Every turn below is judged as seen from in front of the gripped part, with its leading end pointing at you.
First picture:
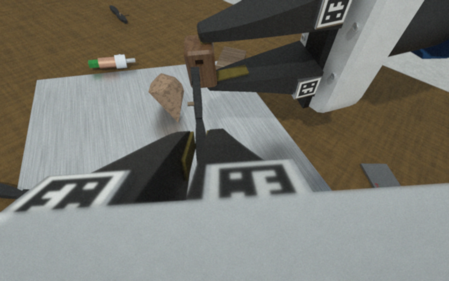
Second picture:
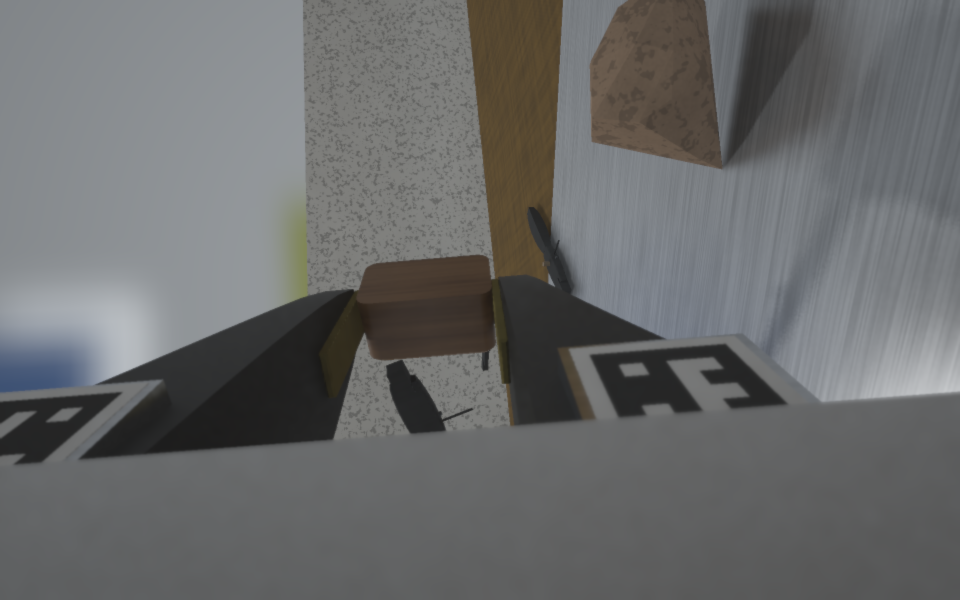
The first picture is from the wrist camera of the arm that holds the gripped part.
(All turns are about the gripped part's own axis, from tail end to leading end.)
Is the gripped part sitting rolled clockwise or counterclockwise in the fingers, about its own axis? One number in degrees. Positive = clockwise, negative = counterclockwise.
-10
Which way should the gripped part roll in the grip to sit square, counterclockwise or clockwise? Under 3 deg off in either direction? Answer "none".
Clockwise
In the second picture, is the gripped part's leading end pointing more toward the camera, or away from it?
Toward
